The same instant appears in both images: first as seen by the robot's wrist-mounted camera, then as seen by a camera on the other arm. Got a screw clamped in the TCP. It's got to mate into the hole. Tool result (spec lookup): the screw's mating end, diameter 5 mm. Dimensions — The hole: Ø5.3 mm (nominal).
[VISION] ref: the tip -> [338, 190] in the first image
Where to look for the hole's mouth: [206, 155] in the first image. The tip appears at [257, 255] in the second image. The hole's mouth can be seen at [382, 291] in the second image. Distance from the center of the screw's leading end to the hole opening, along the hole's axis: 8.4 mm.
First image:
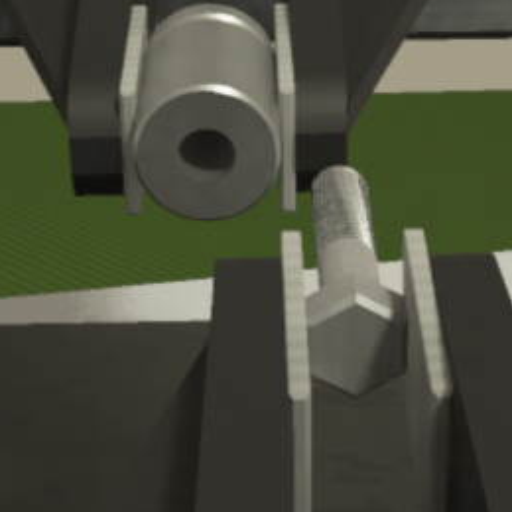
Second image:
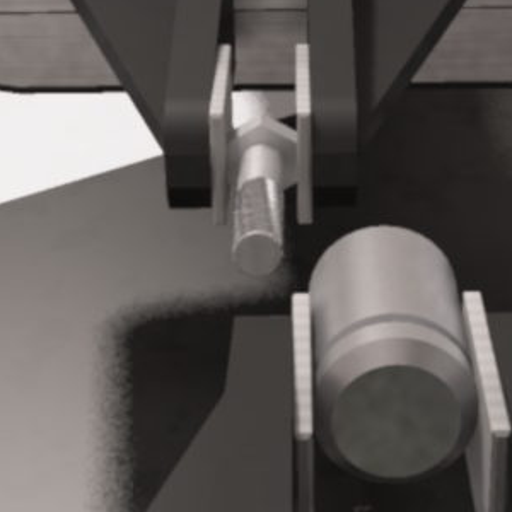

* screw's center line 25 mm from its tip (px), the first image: [353, 327]
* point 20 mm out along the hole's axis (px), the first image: [202, 252]
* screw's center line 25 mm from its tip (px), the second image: [261, 161]
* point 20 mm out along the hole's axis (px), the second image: [373, 207]
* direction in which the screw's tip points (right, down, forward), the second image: [0.02, 0.46, -0.89]
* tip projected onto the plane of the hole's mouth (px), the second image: [255, 292]
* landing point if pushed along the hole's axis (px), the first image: [334, 152]
